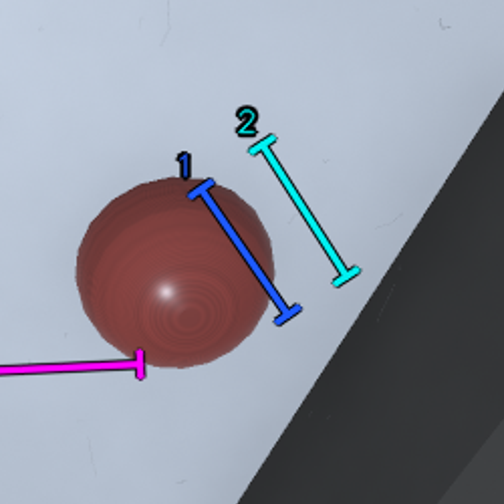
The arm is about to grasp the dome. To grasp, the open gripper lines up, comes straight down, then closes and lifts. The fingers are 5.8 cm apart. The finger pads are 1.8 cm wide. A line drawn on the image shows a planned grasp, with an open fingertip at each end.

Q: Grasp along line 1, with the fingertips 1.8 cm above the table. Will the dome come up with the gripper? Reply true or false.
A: false
